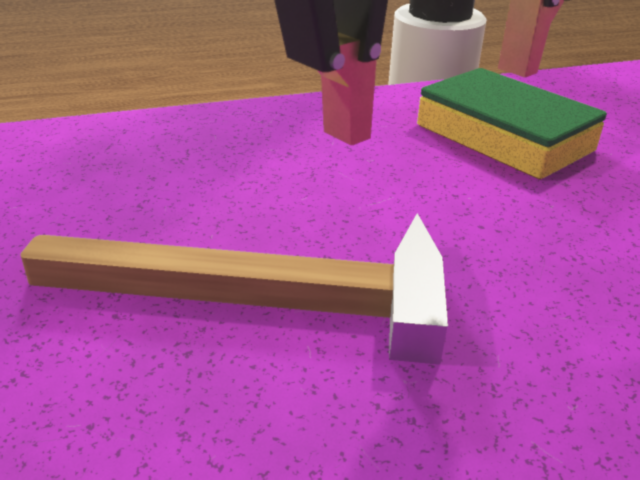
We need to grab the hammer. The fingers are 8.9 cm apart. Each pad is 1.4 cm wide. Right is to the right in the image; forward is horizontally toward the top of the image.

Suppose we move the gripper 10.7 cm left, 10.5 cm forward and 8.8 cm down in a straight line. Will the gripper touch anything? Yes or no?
No
